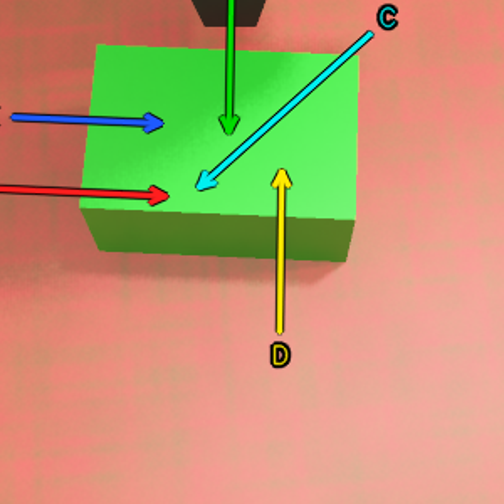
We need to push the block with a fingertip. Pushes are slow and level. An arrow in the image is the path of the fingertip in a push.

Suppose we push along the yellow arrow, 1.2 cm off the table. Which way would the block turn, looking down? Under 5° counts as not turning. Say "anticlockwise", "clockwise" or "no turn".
anticlockwise

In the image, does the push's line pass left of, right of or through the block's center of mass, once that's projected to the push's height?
Right of it

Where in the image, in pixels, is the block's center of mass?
(224, 156)

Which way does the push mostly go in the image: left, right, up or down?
up

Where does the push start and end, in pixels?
From (279, 331) to (281, 171)
